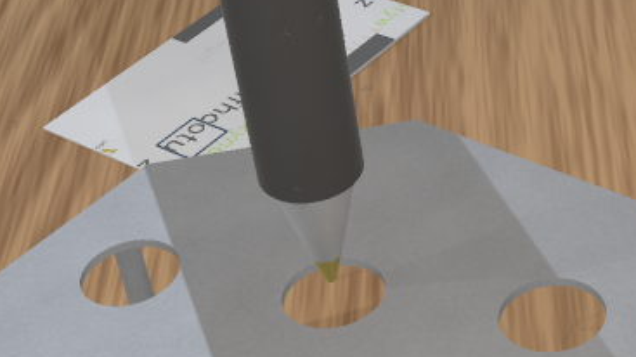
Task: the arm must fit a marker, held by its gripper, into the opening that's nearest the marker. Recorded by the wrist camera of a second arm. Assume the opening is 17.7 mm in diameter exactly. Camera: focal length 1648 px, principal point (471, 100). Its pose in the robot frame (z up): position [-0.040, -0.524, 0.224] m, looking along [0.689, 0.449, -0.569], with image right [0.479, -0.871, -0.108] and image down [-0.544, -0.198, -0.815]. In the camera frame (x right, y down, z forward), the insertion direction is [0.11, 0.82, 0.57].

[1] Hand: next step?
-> It's lined up and straight, so push it straight in.
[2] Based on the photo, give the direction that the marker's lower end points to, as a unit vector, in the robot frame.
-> [0.00, 0.02, -1.00]
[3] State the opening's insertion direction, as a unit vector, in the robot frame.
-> [0.00, 0.00, -1.00]
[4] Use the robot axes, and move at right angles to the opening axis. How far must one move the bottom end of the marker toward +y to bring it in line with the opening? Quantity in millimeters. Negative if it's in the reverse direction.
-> 0.0
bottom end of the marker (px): (331, 278)
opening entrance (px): (333, 292)
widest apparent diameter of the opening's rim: 105 px
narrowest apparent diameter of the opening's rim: 68 px
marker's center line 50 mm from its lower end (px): (285, 30)
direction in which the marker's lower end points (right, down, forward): [0.09, 0.81, 0.58]
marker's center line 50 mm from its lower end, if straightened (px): (279, 28)
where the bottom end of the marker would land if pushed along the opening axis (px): (333, 291)
